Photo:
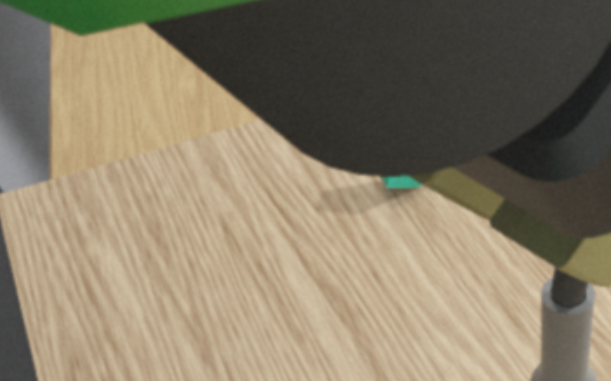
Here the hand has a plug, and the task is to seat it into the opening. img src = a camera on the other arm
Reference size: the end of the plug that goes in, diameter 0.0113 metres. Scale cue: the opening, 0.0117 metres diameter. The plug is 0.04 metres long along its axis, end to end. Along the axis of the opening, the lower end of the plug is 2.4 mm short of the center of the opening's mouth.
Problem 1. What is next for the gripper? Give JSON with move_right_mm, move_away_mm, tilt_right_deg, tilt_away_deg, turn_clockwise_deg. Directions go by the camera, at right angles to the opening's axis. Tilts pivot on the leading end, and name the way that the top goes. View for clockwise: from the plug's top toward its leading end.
{"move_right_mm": 0.2, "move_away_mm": 1.4, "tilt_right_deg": -7, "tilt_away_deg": 9, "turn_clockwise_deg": 0}
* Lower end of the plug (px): [567, 291]
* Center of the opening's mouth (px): [568, 293]
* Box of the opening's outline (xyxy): [549, 279, 587, 307]
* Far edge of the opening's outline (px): [568, 279]
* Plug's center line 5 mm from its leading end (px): [570, 282]
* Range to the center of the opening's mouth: 21.9 cm
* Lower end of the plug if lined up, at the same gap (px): [568, 288]
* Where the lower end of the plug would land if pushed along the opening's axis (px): [567, 296]
